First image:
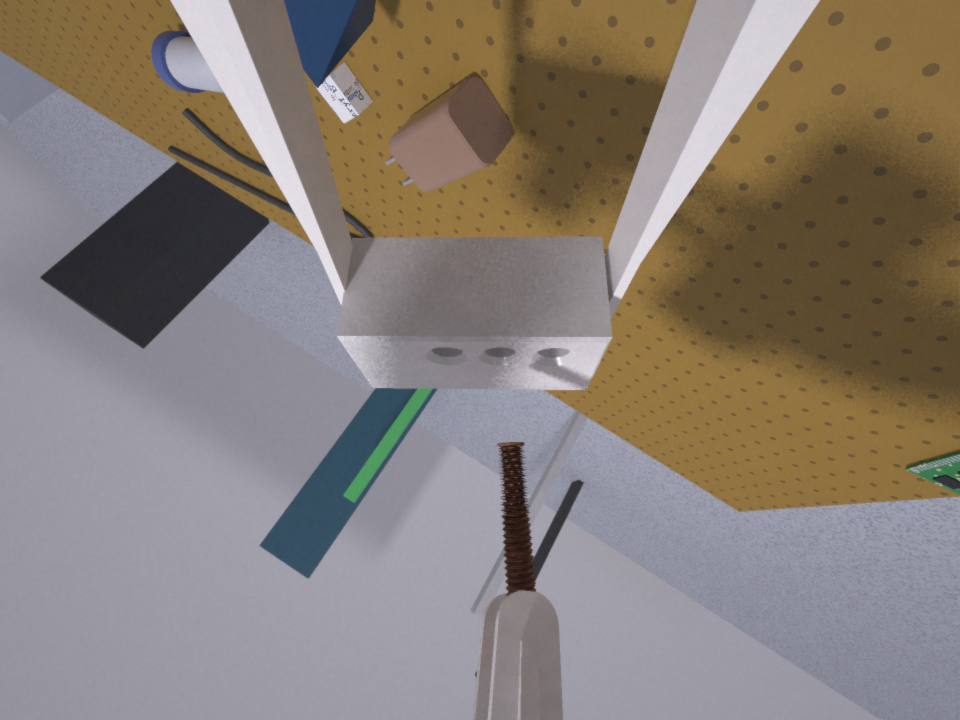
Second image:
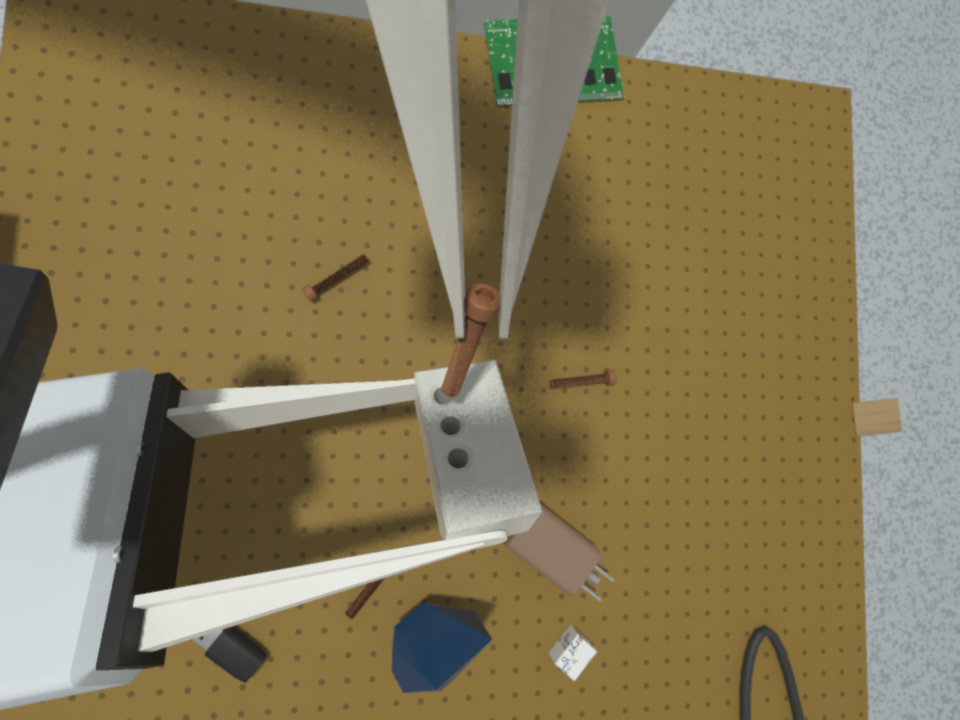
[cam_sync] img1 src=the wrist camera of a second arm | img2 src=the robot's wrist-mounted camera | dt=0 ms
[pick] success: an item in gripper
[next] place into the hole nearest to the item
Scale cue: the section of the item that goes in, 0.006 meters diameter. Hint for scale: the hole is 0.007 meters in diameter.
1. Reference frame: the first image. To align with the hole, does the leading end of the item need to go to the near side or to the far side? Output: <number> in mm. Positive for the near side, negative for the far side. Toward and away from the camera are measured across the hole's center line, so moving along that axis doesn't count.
-1
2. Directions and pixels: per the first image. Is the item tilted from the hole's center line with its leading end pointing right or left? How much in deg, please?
4° left
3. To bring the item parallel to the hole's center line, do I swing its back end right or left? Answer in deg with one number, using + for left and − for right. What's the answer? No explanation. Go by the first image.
+4
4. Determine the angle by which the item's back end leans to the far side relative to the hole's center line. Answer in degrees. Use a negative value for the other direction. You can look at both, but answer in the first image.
+11
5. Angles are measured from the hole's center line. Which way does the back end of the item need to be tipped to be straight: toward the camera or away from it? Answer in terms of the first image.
The back end needs to be tipped toward the camera.
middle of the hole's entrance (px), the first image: [500, 356]
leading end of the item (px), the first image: [510, 442]
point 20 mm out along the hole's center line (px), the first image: [499, 445]
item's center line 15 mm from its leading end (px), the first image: [516, 519]
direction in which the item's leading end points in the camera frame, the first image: [-0.06, -0.97, 0.23]
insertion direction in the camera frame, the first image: [0.03, -0.92, 0.40]
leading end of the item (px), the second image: [450, 390]
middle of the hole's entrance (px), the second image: [450, 423]
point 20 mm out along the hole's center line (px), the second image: [454, 395]
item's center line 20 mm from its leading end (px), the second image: [465, 348]
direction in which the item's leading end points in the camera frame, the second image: [-0.25, 0.62, 0.74]
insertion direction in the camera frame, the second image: [-0.10, 0.55, 0.83]
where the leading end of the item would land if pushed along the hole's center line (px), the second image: [447, 418]
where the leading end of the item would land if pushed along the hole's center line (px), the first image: [510, 355]
